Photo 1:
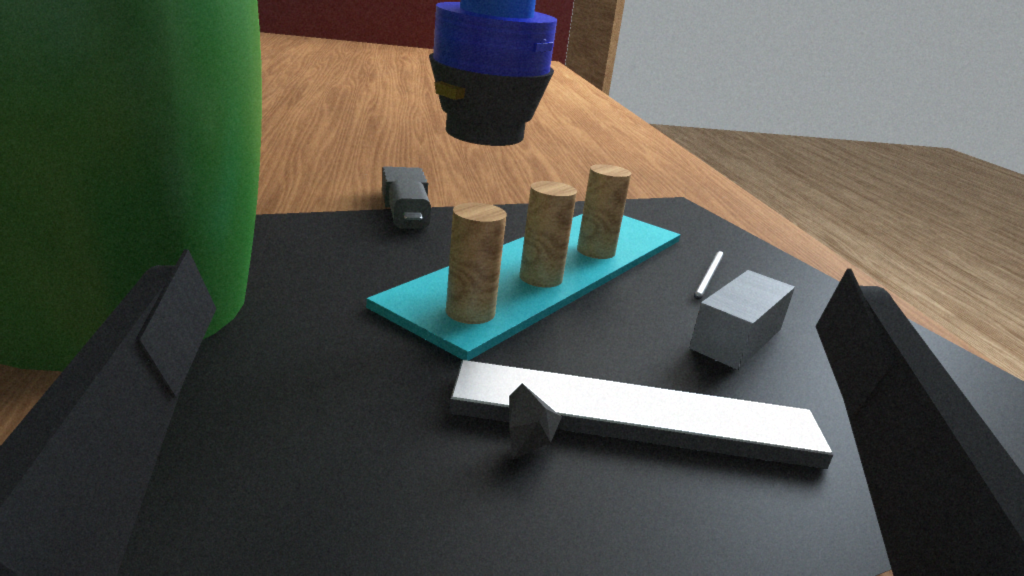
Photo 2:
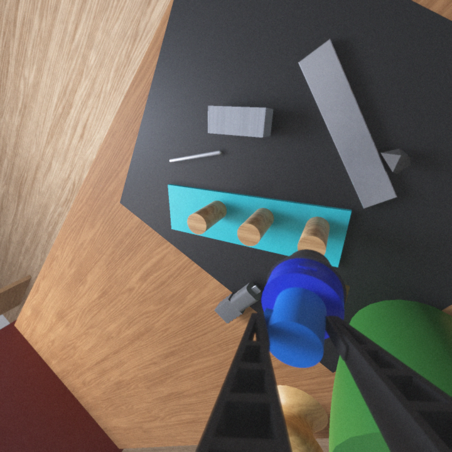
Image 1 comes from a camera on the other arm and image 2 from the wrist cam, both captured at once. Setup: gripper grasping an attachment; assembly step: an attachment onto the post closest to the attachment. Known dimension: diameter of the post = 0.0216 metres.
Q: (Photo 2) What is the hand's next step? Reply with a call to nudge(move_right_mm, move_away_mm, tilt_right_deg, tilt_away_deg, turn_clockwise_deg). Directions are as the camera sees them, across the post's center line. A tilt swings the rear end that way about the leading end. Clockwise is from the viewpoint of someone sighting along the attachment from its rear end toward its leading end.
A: nudge(-1.9, 0.5, -2, 2, 0)
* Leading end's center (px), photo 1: (484, 133)
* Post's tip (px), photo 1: (479, 211)
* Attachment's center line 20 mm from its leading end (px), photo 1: (490, 80)
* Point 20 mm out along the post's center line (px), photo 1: (484, 163)
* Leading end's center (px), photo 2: (308, 268)
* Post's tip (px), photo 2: (311, 248)
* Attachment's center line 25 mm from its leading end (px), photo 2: (304, 289)
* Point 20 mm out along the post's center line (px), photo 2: (307, 260)
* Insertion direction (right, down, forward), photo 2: [0.42, -0.36, 0.83]
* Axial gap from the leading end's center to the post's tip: 31.9 mm
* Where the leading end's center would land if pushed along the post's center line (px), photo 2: (313, 248)
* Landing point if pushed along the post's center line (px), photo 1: (477, 212)
